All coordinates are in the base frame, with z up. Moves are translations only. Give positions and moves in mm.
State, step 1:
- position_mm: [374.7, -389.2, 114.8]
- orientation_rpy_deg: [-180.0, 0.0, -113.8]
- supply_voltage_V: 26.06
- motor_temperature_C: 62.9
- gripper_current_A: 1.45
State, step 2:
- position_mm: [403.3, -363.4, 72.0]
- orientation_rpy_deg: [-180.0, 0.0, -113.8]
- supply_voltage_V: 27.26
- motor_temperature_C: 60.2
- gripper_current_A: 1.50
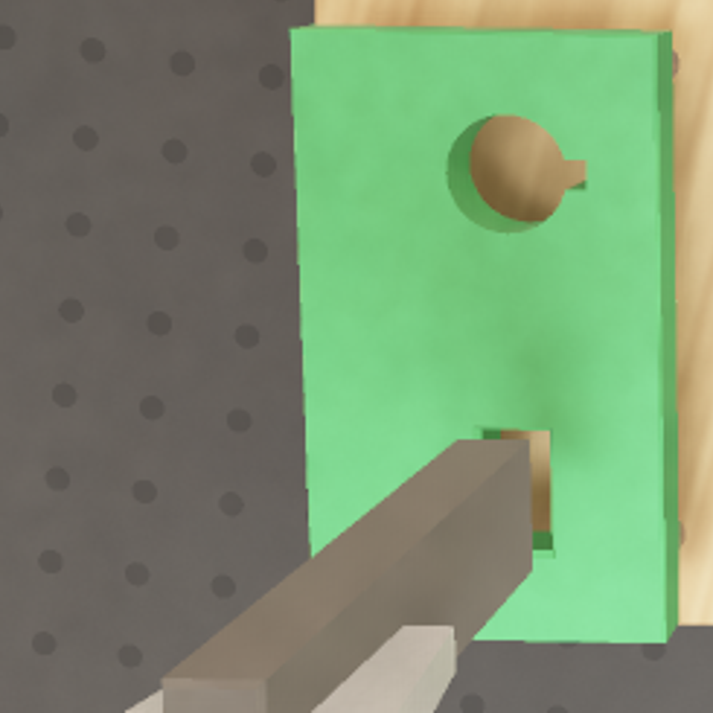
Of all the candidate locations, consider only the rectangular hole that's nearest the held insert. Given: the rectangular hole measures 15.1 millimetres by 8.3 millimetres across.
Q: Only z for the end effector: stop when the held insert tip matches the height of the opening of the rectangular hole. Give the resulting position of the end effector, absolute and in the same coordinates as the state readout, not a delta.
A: [403.3, -363.4, 56.4]
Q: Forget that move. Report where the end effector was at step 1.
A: [374.7, -389.2, 114.8]
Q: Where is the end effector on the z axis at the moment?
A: 72.0
